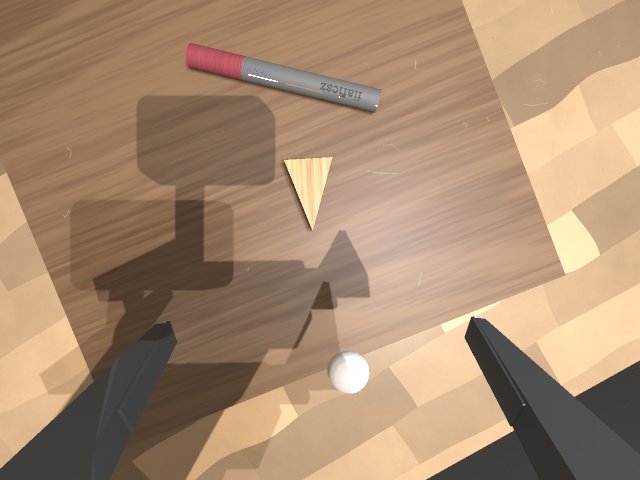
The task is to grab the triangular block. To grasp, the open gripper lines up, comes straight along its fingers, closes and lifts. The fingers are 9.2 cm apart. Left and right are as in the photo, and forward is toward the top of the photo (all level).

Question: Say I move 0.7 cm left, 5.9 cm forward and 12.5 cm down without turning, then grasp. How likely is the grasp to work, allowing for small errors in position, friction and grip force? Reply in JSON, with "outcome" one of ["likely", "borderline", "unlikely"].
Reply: {"outcome": "borderline"}

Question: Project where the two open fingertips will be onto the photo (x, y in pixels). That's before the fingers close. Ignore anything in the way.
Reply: (246, 193) and (374, 191)
